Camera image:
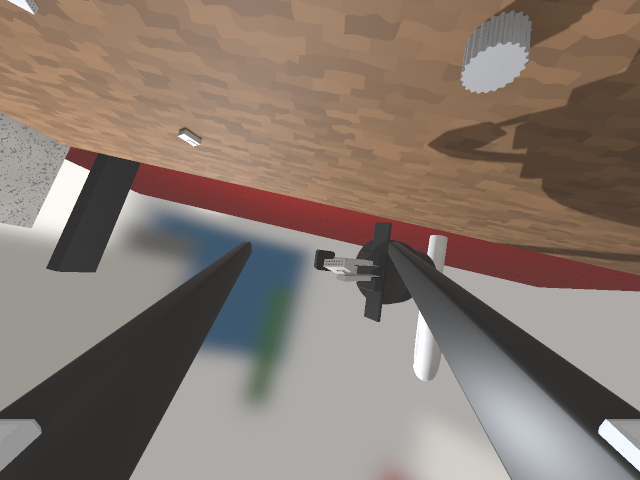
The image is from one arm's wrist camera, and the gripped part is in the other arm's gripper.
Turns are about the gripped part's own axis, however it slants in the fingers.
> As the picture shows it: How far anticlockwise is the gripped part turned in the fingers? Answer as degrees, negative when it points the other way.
9
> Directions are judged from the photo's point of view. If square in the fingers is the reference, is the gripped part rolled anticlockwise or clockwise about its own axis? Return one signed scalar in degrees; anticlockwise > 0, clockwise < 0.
9
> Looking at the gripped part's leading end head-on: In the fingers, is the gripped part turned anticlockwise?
yes
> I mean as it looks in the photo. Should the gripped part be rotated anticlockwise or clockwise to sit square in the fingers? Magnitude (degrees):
clockwise, 9 degrees
